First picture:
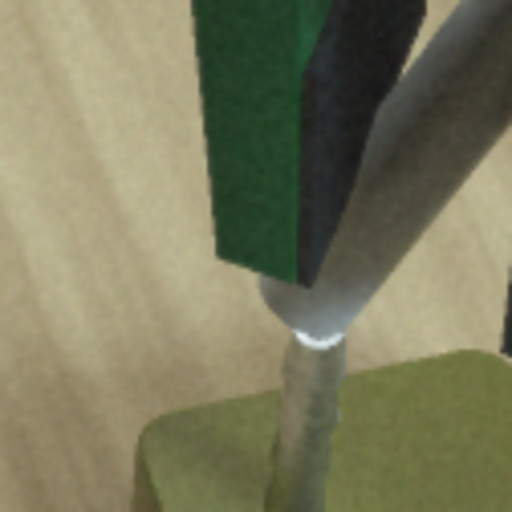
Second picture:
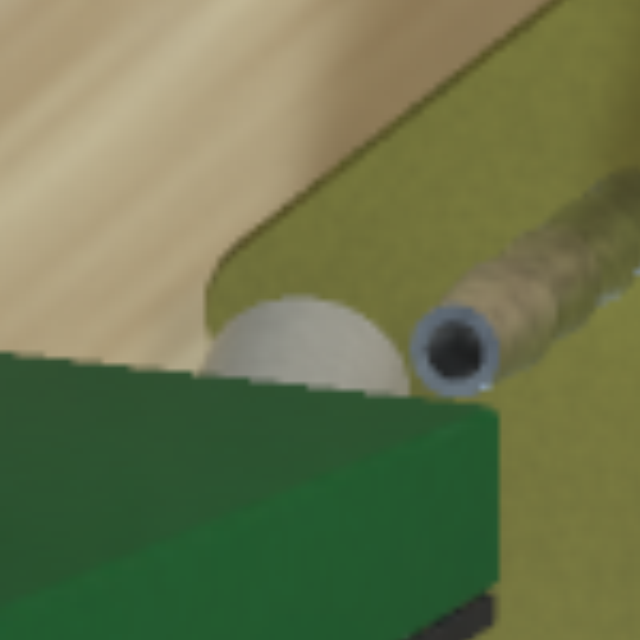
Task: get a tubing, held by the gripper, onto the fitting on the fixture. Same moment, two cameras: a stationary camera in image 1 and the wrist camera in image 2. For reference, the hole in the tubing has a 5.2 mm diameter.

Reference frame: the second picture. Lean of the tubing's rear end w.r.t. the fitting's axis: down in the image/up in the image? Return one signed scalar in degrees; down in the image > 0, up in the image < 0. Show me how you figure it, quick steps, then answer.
Leading end at x=307, y=382
10 mm back along its center line: x=247, y=549
If it were straight, that would be at x=195, y=458
The difference has a component of 94.8 px down in the image
At about 28.6 px/mm, that's 94.8 / 28.6 = 3.3 mm
Its rear end leans asin(3.3 / 10) = 19° that way, so its leading end points up in the image
=> 19
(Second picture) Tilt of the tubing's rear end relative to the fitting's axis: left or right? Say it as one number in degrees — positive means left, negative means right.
-9
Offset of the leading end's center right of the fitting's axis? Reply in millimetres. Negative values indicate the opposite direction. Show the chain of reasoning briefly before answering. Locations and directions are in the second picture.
Leading end at x=307, y=382, fitting at x=455, y=351
Gap along the axis ≈ 7.6 mm
Pushed straight on, it lands at x=381, y=331
Its miss has a component of 74.0 px left
Scale that way ≈ 24.02 px/mm
Offset = 74.0 / 24.02 = 3.1 mm
=> -3.1
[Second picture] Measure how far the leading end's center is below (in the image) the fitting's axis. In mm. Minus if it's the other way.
-0.6
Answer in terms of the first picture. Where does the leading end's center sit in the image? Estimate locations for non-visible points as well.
x=304, y=294
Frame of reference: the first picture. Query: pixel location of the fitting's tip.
x=319, y=327
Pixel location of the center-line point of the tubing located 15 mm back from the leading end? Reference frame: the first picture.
x=400, y=171
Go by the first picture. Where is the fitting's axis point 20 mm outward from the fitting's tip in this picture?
x=342, y=158
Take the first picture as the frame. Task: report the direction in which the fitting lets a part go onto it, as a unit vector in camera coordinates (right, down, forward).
[-0.02, 0.62, 0.79]
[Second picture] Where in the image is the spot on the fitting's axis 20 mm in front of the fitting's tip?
x=251, y=501
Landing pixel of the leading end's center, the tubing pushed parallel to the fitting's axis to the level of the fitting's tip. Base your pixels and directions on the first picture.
x=296, y=355
